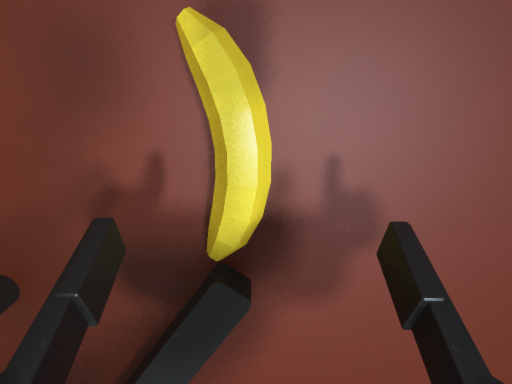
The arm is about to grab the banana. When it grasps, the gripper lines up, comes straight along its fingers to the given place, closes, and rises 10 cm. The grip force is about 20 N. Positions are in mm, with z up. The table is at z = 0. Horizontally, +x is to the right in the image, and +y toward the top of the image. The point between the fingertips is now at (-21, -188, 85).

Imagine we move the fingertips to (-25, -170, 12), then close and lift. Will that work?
Yes.

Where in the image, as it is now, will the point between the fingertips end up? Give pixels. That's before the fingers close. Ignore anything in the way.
(245, 149)

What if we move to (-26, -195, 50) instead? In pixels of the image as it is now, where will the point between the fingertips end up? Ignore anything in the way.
(240, 217)

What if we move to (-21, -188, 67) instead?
(252, 217)

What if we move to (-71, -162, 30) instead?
(147, 139)

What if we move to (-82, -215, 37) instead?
(133, 245)

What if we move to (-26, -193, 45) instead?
(240, 209)

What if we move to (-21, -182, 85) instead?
(251, 219)

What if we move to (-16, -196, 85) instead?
(264, 256)
